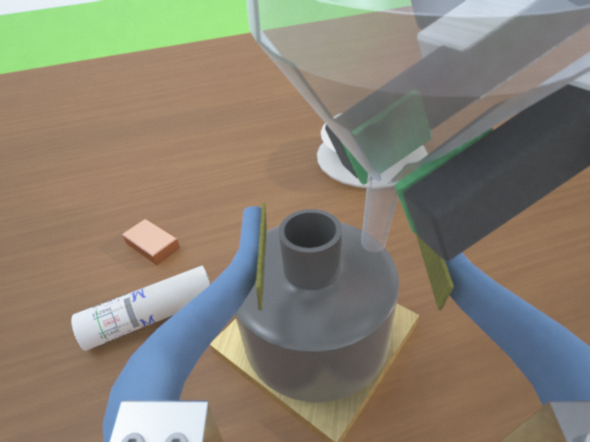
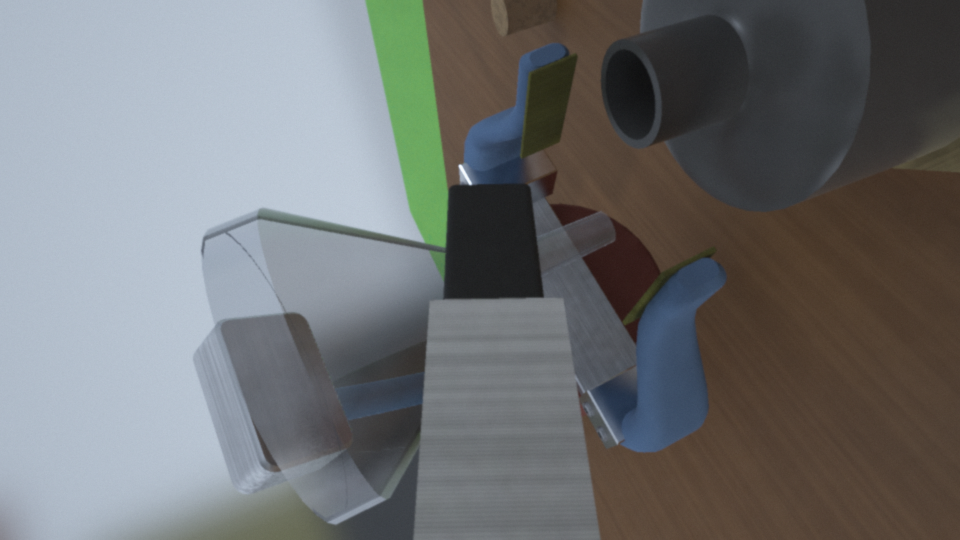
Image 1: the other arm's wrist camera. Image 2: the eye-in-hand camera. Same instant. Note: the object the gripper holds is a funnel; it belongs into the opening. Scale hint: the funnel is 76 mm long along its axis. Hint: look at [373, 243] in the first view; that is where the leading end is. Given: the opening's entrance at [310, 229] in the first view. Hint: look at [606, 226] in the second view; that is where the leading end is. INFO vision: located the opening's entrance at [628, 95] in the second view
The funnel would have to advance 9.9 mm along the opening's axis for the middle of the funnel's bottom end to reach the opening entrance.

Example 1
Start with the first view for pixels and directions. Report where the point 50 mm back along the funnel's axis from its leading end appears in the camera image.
[401, 91]

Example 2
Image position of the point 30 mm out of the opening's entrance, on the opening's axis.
[306, 158]

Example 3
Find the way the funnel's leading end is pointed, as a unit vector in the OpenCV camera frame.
[0.02, 0.70, 0.71]

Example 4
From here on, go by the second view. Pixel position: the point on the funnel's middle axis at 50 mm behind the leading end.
[401, 318]

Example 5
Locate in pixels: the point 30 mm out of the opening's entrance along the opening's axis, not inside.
[498, 136]

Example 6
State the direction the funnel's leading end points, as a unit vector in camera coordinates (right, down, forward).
[0.90, -0.40, 0.15]

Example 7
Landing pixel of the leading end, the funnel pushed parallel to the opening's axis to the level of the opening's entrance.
[644, 212]

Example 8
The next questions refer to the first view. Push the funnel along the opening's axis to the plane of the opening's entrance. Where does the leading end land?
[371, 264]

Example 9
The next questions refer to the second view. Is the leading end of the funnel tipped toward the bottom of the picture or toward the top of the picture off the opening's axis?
Up

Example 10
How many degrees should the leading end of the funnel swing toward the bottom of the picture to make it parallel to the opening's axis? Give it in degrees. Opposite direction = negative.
4

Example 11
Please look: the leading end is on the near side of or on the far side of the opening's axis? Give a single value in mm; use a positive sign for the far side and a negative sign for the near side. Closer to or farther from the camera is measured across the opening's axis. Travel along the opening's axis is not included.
7.8

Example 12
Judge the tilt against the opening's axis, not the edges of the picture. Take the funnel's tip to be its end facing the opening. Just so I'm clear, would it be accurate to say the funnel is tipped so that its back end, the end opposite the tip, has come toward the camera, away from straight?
No

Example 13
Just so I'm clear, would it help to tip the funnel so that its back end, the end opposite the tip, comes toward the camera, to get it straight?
Yes

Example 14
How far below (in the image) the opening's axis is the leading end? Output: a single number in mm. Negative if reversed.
25.3

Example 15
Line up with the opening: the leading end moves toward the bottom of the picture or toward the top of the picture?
Up
